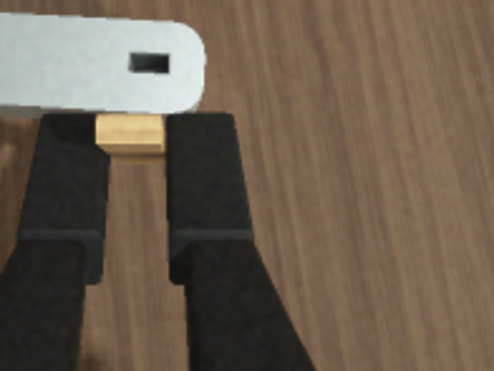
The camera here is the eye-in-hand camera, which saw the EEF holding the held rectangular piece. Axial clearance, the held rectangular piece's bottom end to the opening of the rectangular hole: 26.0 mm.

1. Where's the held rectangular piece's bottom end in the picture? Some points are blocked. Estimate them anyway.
[143, 152]

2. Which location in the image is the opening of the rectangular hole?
[149, 62]

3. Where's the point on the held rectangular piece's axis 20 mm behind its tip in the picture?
[137, 144]

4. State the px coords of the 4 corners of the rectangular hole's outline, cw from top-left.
[129, 52], [169, 55], [168, 73], [128, 70]

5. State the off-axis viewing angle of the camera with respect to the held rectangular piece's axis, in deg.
4

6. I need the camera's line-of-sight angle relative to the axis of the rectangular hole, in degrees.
10

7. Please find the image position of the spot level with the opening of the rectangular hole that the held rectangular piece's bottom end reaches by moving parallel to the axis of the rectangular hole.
[146, 162]

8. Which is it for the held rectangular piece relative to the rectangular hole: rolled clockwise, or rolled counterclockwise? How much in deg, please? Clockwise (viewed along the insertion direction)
3° counterclockwise

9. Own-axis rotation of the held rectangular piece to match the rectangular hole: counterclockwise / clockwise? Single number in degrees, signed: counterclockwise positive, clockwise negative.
-3

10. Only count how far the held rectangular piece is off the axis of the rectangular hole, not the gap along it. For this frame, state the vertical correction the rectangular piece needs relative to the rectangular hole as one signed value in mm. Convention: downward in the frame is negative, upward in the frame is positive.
+19.9 mm

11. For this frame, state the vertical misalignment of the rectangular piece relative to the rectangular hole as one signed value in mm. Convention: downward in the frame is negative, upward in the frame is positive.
-19.9 mm
